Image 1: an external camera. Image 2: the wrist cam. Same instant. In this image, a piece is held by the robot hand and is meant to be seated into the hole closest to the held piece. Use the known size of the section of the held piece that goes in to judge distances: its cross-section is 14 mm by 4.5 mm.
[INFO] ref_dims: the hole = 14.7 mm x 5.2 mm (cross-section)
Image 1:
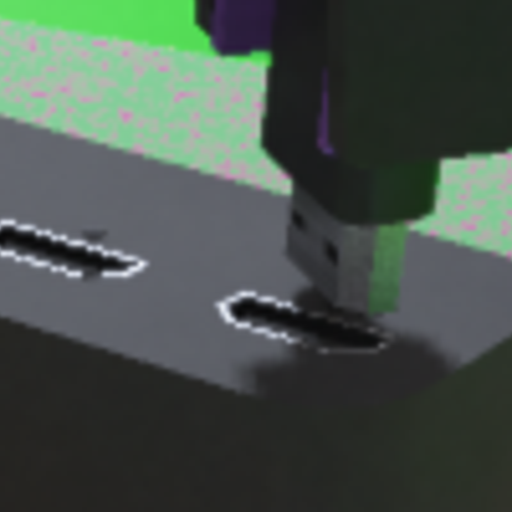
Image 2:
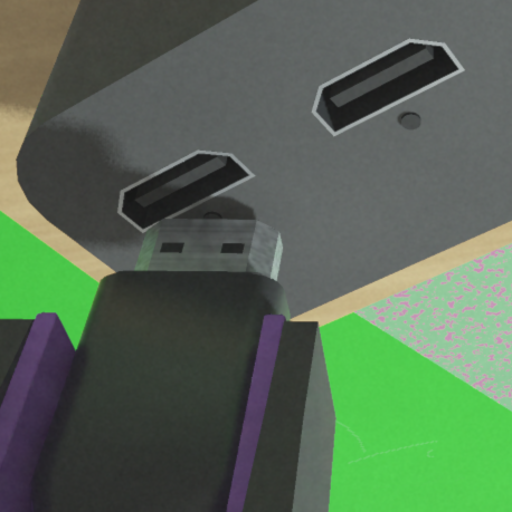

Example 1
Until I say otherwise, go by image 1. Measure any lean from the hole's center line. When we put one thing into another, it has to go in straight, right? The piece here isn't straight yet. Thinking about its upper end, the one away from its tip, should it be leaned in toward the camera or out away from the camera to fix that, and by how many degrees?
Out away from the camera, 2 degrees.
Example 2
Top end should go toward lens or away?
away
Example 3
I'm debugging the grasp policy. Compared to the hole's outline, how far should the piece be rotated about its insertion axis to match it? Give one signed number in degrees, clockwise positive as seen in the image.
-30°
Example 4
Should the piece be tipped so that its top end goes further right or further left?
left
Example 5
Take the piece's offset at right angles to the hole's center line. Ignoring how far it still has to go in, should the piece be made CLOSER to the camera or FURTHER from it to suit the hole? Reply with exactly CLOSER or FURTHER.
CLOSER
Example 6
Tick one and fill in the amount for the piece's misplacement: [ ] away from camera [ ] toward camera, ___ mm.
Away from camera, 4.9 mm
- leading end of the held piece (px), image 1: (333, 280)
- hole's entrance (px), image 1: (300, 326)
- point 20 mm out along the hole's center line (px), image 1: (309, 97)
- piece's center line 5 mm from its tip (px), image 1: (340, 225)
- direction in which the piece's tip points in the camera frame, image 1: [-0.10, 0.86, 0.49]
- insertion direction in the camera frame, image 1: [-0.03, 0.89, 0.45]
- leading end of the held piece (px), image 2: (214, 231)
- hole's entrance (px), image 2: (178, 187)
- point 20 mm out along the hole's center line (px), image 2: (145, 338)
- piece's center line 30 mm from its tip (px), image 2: (148, 489)
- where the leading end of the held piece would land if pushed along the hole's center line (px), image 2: (217, 217)
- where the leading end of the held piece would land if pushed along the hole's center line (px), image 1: (332, 304)
